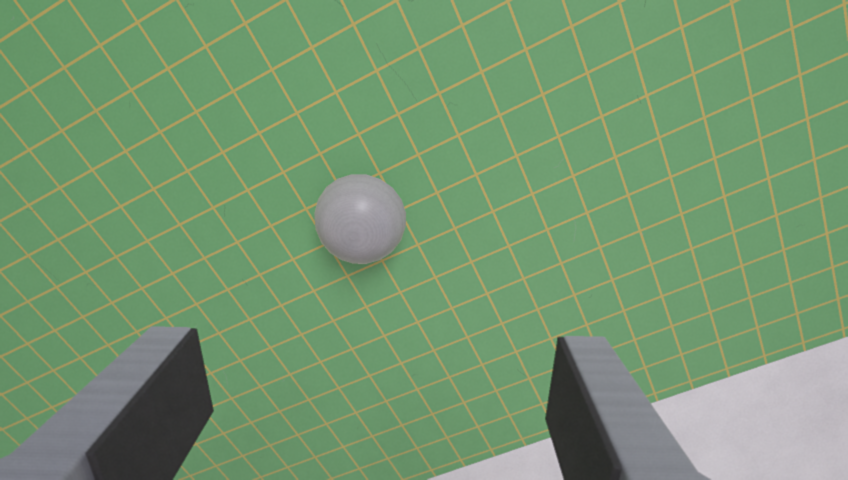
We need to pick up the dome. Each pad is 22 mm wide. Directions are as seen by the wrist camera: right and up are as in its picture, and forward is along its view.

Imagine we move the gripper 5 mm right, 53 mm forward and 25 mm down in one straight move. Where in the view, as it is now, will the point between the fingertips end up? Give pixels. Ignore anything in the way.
[408, 404]

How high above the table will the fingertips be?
47 mm

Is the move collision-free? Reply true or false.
true

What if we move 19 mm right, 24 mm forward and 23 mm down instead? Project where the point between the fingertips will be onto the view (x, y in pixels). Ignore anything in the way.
[457, 433]

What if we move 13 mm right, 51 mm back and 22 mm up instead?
[453, 304]
